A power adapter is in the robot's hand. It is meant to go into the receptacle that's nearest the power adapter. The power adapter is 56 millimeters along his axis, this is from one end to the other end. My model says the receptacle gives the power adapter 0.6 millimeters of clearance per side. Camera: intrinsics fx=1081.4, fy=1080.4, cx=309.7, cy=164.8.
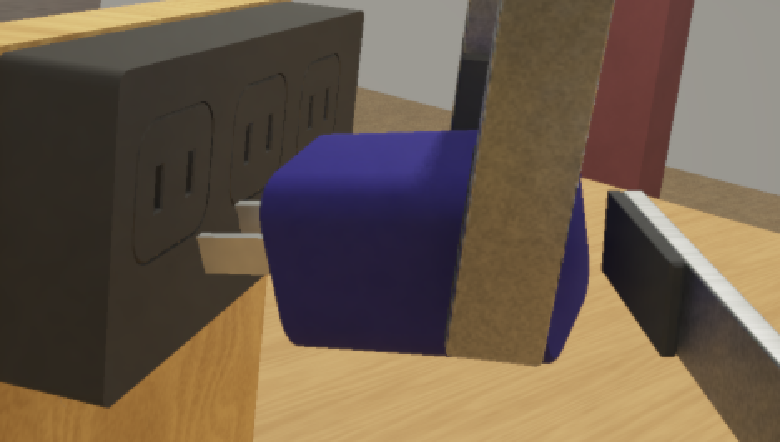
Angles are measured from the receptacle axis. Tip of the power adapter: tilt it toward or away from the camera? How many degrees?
Toward, 12°
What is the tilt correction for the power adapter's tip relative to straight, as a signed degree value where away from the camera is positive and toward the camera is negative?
-12°
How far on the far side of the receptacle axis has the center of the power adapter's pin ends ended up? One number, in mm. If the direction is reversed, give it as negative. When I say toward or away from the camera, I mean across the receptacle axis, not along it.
-3.5
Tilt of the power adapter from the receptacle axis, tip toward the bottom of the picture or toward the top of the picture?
down
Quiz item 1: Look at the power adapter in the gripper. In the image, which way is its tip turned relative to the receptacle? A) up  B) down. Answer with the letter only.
B
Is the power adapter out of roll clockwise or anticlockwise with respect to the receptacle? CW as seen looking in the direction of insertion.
anticlockwise
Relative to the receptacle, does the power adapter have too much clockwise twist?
No.
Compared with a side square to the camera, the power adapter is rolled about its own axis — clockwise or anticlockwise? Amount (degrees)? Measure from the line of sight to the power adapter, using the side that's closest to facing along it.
anticlockwise, 25 degrees
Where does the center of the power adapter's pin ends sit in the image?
[220, 236]
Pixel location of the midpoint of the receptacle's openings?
[175, 180]
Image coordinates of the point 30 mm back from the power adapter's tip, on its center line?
[390, 239]
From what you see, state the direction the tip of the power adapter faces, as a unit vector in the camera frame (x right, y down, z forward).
[-0.89, 0.01, 0.46]
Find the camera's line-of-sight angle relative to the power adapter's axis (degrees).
58 degrees
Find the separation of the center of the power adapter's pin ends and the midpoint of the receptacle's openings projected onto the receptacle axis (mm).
11.2 mm
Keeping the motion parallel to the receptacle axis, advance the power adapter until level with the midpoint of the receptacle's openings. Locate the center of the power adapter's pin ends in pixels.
[158, 224]
